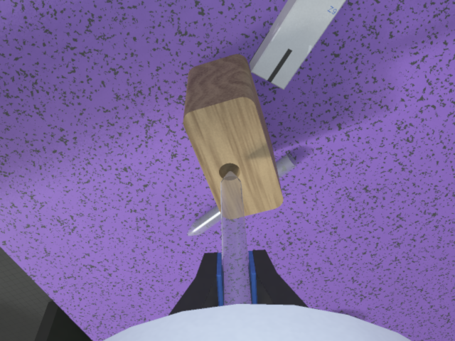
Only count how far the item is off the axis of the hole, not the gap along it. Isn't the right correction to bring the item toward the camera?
No
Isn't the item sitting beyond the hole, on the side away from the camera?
No
